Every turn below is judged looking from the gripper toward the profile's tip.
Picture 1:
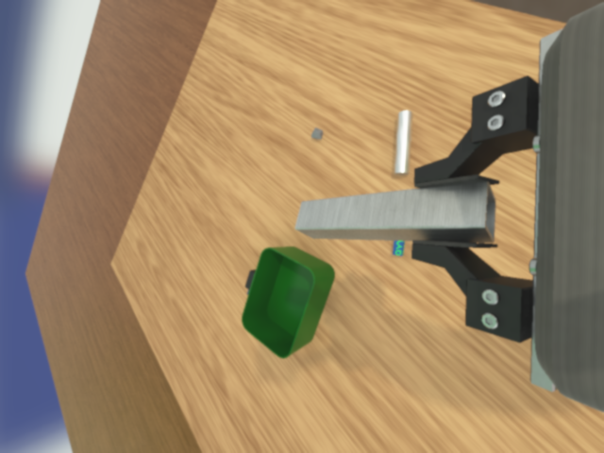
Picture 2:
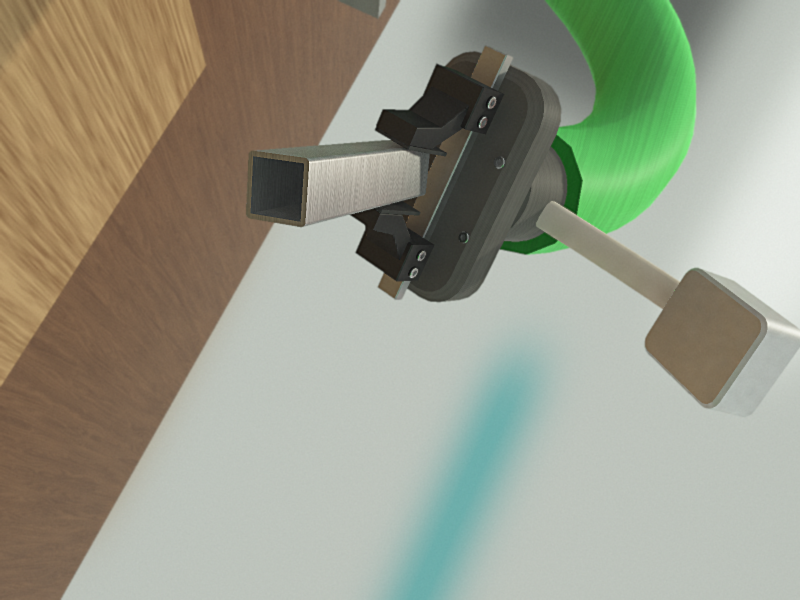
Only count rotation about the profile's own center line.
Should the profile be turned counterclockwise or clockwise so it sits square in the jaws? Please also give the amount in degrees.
Counterclockwise, 19°

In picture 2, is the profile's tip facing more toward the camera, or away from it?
Toward

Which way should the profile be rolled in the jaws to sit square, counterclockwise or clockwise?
Counterclockwise
